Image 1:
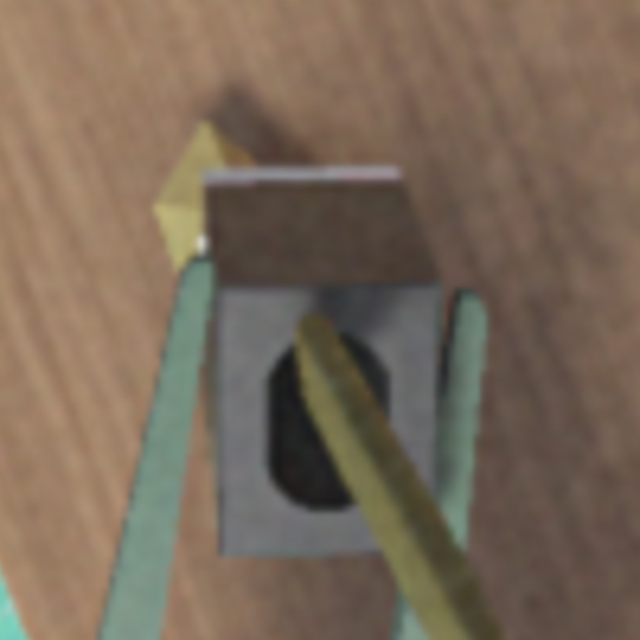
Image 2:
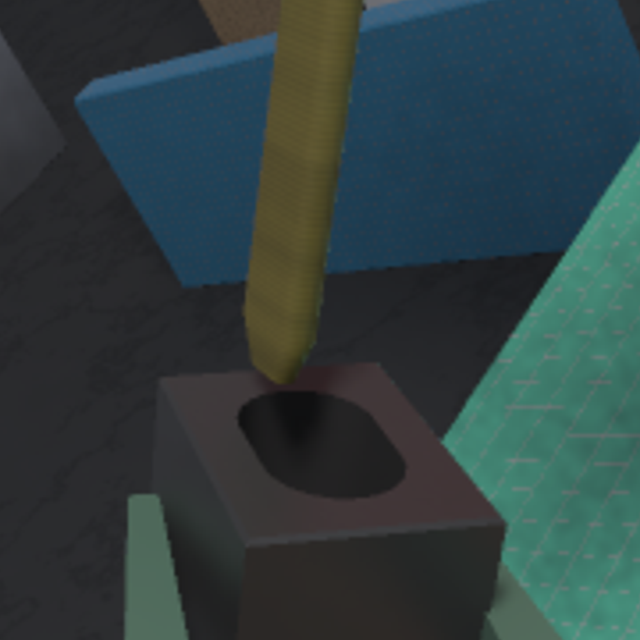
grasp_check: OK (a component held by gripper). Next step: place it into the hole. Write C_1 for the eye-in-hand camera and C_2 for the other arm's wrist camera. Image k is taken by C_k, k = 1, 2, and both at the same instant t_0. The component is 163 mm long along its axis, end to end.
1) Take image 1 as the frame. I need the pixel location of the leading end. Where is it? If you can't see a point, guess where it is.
(311, 350)

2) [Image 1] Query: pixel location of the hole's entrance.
(327, 424)

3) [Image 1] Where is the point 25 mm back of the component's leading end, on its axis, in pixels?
(352, 425)

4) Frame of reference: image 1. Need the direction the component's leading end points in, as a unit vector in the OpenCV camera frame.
[-0.09, -0.35, 0.93]

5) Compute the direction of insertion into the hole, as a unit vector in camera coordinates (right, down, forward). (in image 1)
[-0.03, -0.42, 0.91]

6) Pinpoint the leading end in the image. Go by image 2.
(272, 371)

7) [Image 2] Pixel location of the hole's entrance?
(319, 441)

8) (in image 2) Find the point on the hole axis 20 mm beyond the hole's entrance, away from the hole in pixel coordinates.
(348, 198)

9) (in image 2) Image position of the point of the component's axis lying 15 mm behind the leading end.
(296, 191)

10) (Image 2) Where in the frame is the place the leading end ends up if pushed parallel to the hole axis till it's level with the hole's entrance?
(270, 397)

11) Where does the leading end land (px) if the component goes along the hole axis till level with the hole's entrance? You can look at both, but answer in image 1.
(309, 342)

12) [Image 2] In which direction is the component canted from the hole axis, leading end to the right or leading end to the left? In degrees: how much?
2° left

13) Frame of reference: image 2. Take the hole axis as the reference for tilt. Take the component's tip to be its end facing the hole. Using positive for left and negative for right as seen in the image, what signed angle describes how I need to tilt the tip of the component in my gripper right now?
-2°

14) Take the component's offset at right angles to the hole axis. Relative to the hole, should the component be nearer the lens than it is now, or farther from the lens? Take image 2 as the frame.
Nearer

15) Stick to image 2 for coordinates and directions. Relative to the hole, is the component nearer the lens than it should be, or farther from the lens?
Farther

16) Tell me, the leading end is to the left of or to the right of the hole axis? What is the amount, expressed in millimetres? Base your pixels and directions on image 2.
4.2 mm left

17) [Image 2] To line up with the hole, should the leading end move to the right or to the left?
right

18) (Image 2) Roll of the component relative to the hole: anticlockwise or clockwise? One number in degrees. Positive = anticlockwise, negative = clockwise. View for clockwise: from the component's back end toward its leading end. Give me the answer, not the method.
+9

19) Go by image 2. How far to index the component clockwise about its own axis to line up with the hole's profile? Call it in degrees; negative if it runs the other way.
+9

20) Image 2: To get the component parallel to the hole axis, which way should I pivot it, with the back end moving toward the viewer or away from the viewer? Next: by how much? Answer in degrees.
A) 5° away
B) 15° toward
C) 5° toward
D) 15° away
C
